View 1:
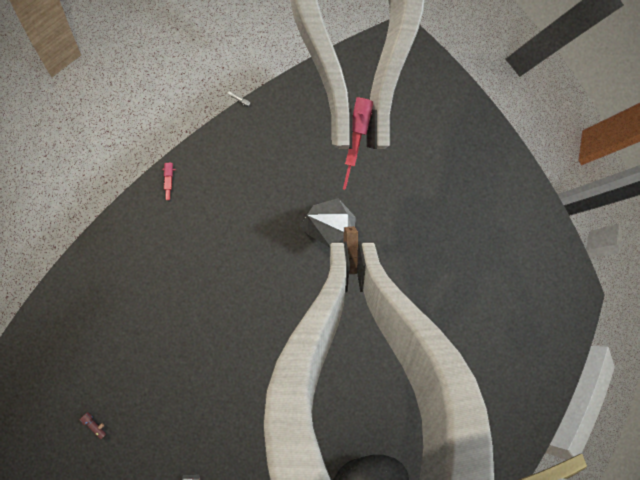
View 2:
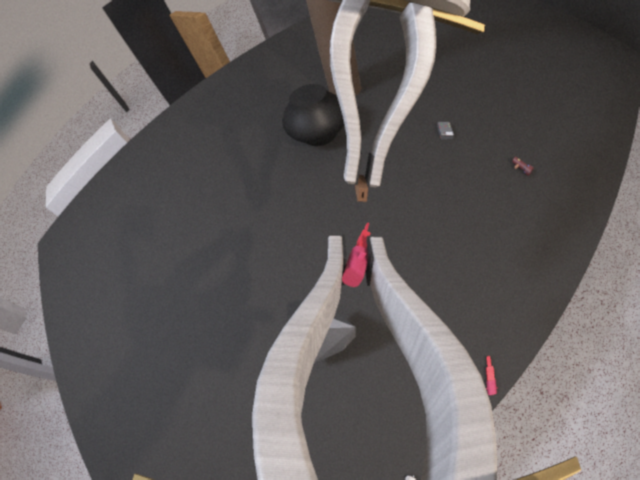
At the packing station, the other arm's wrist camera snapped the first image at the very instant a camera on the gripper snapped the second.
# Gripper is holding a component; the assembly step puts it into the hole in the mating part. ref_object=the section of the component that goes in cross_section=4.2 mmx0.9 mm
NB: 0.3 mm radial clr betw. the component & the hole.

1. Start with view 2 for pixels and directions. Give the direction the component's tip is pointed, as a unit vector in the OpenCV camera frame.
[0.26, -0.53, 0.81]
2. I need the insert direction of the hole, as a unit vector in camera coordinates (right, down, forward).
[0.02, -0.55, 0.84]
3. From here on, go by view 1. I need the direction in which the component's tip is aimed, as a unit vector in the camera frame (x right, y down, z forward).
[-0.21, 0.93, 0.31]
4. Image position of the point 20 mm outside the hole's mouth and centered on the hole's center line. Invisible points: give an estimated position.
(351, 190)
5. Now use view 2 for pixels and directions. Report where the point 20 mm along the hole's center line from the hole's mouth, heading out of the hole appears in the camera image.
(366, 210)
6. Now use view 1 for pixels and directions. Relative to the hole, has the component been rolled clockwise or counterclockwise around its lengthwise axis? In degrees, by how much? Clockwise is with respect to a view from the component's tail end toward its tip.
Unclear from this view: somewhere between 45° clockwise and 7° clockwise. I'd look again from closer, or from another side.
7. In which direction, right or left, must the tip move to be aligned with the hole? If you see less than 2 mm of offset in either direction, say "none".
right
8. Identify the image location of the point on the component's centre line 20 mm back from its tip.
(353, 152)
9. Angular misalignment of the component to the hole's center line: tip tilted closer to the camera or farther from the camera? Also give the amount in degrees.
3° closer
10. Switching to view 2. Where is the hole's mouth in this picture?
(362, 195)
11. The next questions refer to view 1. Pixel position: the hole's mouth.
(350, 228)
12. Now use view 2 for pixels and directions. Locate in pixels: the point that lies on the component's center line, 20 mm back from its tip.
(361, 243)
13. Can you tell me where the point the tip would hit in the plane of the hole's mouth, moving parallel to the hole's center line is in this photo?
(363, 210)
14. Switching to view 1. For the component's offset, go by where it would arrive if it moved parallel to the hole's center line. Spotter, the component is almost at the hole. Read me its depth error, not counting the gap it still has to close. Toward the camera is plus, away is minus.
-9.8 mm
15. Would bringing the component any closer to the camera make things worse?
No
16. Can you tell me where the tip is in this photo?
(344, 188)
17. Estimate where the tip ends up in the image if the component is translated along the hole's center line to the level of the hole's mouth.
(344, 223)
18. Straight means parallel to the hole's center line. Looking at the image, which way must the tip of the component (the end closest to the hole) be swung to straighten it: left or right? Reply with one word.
right
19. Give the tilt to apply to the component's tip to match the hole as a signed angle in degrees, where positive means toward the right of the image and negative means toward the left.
+13°
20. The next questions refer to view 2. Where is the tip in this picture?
(367, 225)
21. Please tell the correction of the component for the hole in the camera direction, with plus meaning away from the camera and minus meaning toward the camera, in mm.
-10.3 mm
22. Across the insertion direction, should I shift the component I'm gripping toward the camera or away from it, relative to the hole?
I should shift it toward the camera.
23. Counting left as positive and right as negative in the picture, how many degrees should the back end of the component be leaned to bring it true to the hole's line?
-13°
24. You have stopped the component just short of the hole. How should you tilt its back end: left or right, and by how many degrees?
Right, 13°
